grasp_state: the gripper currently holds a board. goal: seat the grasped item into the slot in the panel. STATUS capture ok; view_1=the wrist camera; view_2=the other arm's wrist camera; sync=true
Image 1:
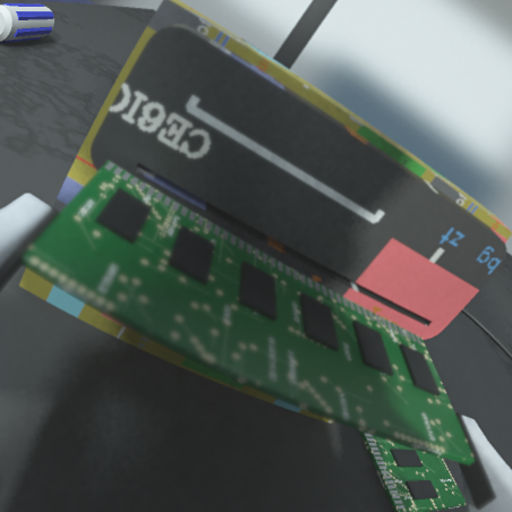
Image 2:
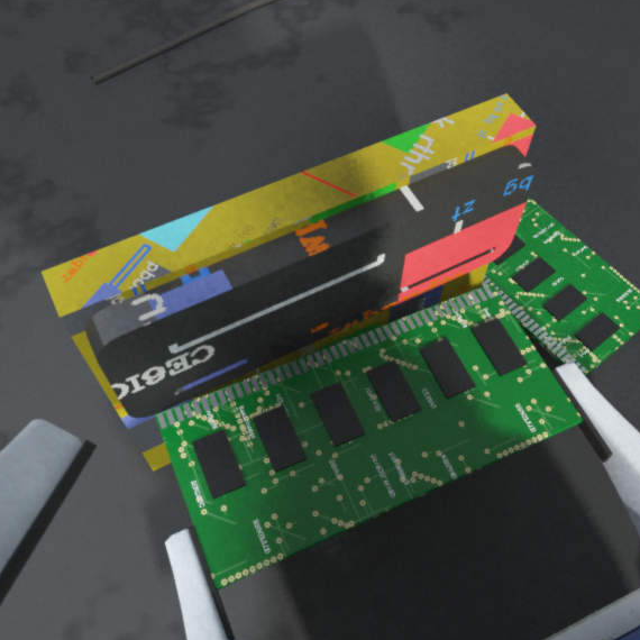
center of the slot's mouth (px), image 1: (303, 258)
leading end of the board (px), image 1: (279, 264)
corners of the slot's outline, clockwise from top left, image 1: (145, 166), (428, 319), (423, 324), (141, 173)
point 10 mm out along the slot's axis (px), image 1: (308, 283)
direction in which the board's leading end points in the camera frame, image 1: [-0.03, -0.33, 0.94]
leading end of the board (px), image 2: (332, 346)
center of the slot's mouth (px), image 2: (345, 316)
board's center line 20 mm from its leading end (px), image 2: (369, 417)
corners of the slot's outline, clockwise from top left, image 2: (180, 387), (490, 248), (488, 253), (182, 391)
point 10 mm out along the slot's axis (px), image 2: (365, 348)
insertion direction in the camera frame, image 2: [-0.48, -0.76, 0.43]
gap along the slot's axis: 5 mm
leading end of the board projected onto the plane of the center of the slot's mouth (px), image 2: (323, 329)
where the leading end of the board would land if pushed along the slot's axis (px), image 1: (277, 253)
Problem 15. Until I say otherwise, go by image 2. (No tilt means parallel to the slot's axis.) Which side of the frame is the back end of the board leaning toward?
Left
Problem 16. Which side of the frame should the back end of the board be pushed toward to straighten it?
Right
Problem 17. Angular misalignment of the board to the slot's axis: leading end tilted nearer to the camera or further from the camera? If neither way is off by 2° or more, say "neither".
neither
